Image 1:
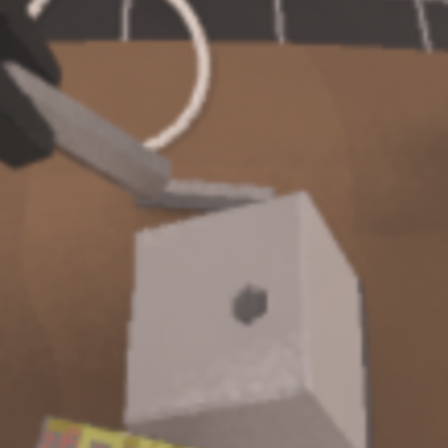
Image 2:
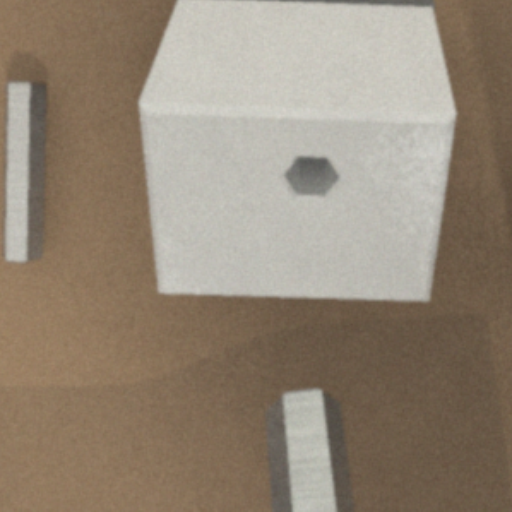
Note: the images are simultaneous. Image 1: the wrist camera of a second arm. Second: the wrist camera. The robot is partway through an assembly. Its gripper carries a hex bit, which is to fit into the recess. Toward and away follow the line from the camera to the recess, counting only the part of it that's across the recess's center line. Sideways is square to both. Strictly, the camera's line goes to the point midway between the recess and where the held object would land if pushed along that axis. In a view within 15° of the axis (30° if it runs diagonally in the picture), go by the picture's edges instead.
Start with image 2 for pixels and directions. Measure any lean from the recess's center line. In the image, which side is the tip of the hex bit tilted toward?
Left

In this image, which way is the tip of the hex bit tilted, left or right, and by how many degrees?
Left, 8 degrees

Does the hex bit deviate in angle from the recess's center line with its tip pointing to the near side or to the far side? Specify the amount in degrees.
near side, 12°

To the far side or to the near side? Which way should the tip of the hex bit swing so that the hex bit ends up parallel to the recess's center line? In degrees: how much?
far side, 12°

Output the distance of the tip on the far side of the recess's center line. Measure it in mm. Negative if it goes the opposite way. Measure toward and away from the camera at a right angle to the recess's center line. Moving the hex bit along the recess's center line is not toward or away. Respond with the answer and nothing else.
-1

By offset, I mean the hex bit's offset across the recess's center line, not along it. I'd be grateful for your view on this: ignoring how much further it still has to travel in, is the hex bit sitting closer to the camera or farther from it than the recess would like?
closer
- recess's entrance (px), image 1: (248, 304)
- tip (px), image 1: (155, 180)
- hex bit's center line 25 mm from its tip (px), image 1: (54, 120)
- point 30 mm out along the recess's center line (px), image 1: (185, 225)
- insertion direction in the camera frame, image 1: [0.47, 0.40, 0.79]
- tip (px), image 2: (302, 403)
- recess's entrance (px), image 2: (311, 178)
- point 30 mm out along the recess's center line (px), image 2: (305, 317)
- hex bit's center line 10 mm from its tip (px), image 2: (311, 491)
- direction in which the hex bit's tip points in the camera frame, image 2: [-0.13, -0.70, 0.70]
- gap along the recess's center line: 44 mm
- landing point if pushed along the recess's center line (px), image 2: (312, 173)
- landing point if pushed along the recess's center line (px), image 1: (252, 304)
